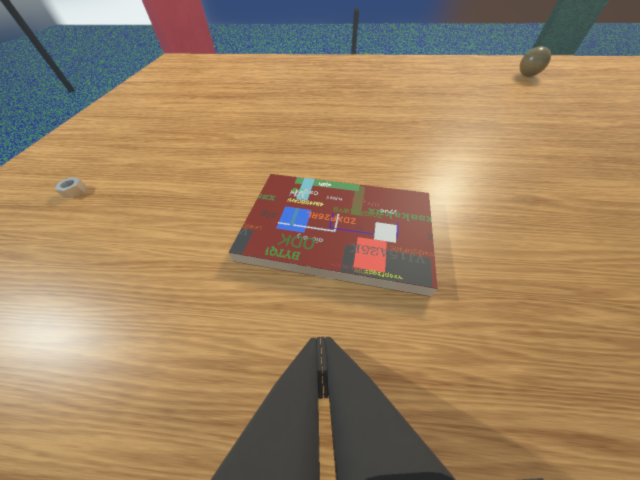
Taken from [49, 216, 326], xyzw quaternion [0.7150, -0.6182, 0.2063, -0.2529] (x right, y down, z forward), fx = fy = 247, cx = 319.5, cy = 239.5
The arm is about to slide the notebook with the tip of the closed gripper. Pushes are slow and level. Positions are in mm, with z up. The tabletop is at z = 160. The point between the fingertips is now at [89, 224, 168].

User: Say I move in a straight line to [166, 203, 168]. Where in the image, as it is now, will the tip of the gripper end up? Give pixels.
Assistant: [362, 250]

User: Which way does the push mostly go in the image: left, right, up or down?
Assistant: up

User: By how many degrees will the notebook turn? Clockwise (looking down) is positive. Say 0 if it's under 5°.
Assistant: -15
